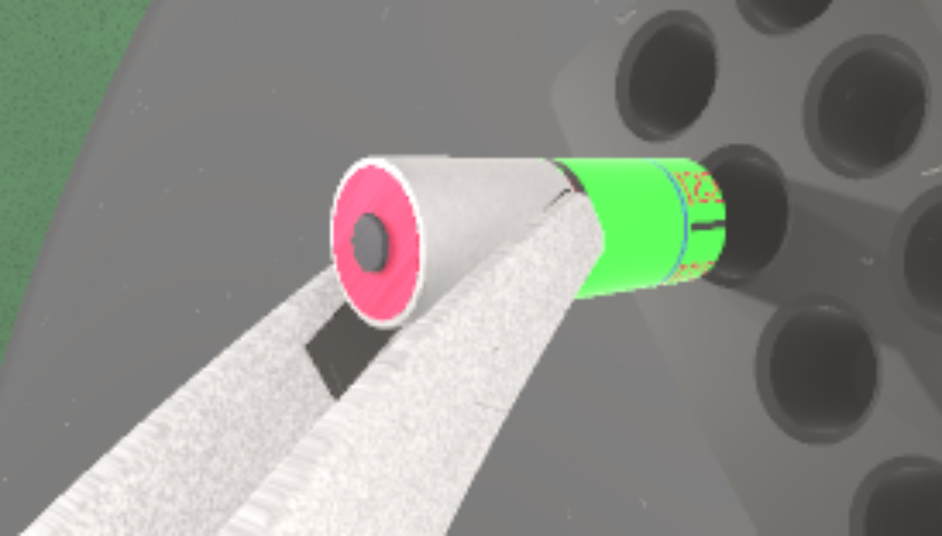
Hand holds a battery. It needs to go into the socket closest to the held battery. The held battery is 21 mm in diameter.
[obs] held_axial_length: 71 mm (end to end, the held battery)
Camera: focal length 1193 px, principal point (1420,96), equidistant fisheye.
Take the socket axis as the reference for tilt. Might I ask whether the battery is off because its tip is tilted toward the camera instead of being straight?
No
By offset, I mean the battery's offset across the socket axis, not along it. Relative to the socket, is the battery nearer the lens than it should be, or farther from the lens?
Farther
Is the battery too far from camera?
Yes
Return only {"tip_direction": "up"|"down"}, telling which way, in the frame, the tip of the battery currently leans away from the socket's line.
{"tip_direction": "up"}
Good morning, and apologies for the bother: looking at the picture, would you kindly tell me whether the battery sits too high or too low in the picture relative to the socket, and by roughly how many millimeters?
Too low, by 3.3 mm
